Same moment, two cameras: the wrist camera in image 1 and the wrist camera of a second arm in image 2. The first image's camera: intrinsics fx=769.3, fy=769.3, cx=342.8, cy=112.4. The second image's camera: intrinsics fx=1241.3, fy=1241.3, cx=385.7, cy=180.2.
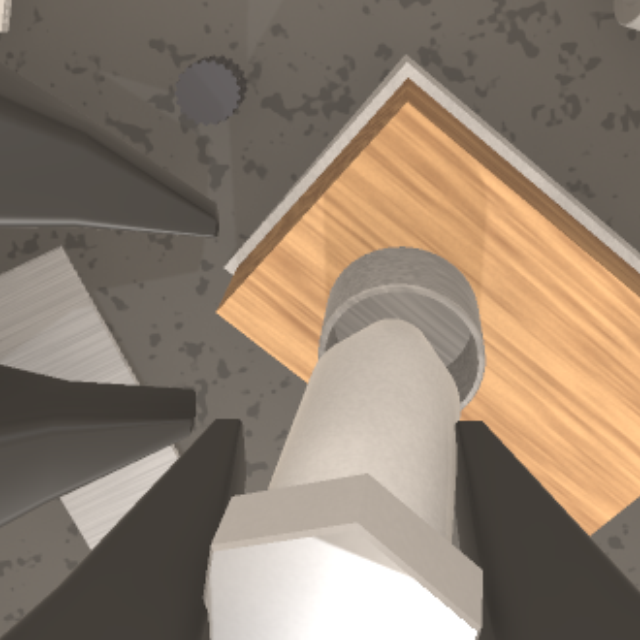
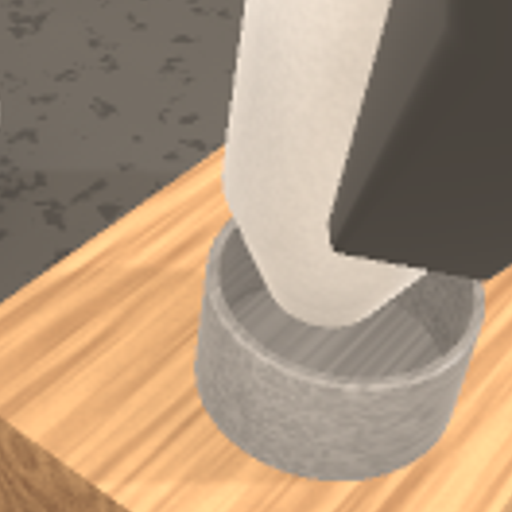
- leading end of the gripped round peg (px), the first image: [394, 349]
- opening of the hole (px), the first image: [400, 360]
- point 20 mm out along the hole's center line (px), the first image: [399, 430]
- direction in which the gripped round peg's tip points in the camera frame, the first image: [0.19, -0.27, 0.94]
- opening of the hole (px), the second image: [348, 277]
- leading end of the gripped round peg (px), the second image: [325, 279]
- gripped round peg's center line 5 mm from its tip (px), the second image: [332, 250]
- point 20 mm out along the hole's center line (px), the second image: [378, 142]
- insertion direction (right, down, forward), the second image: [-0.18, 0.75, 0.63]
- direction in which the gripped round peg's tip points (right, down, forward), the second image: [-0.19, 0.68, 0.71]
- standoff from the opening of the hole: 1 mm
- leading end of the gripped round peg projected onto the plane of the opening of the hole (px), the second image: [324, 284]
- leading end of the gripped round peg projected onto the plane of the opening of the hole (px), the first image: [394, 347]

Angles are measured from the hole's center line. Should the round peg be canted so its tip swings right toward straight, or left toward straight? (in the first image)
Left

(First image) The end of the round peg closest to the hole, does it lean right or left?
It leans right.

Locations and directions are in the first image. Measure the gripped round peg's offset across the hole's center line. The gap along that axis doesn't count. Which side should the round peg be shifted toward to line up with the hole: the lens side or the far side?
the far side
